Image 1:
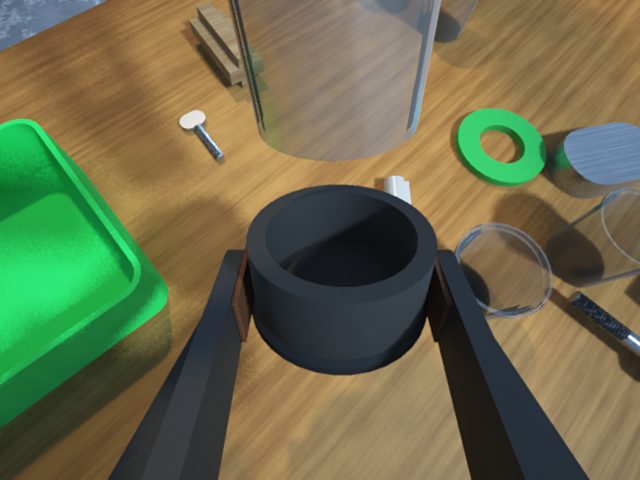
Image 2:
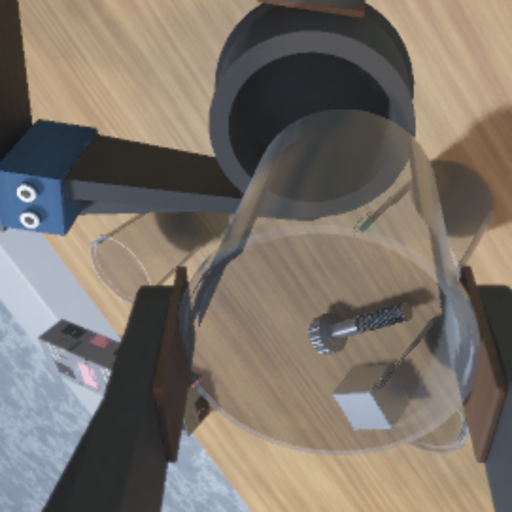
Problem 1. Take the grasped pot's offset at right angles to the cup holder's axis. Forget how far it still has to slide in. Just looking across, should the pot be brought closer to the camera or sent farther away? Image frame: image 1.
closer

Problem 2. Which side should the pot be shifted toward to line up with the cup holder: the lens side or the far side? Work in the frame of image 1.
the lens side

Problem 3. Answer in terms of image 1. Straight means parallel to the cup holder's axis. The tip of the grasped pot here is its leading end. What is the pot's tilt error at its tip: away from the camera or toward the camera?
The tip is off by 5° away from the camera.

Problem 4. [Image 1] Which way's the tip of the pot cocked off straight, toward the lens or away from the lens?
Away

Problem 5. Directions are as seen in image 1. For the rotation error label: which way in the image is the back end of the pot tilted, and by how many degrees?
Left, 3°

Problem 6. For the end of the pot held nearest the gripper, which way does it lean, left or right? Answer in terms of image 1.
left

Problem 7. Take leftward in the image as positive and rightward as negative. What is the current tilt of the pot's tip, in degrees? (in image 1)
-3°

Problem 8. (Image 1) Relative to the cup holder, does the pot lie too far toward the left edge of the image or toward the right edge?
It lies too far toward the left edge.
